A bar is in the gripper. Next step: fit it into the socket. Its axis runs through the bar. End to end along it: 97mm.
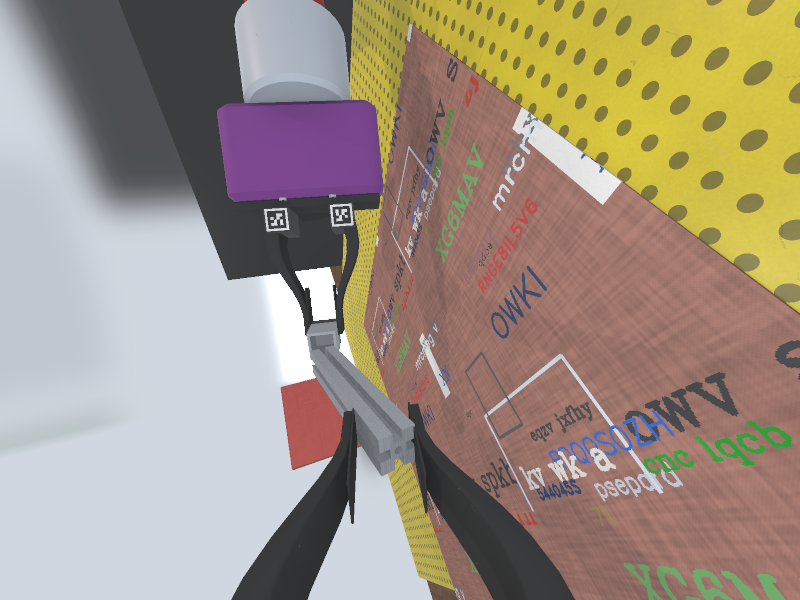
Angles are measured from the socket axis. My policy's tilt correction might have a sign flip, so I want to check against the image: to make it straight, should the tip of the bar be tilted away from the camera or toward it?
The tip should be tilted toward the camera.
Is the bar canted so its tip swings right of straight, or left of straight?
Left
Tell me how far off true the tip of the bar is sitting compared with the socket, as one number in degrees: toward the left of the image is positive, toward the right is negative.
20.4°
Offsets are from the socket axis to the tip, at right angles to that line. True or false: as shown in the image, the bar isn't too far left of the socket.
True
